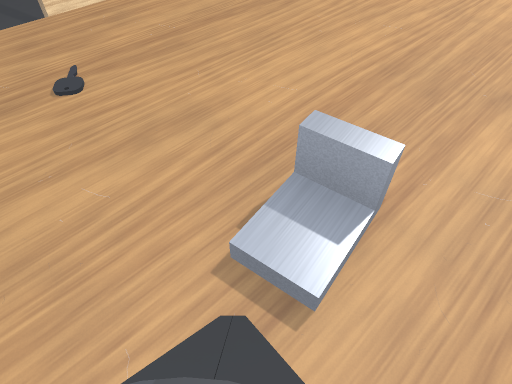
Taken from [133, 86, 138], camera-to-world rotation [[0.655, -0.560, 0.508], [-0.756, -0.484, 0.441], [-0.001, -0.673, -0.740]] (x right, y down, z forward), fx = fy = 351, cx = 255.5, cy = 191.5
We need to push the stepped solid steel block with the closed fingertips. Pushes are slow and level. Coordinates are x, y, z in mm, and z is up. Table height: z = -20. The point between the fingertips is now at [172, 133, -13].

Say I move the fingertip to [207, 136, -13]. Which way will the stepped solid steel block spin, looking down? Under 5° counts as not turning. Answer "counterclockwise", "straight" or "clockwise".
straight

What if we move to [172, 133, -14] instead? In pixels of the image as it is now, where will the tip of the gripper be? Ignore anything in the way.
[233, 323]

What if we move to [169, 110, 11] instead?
[272, 345]
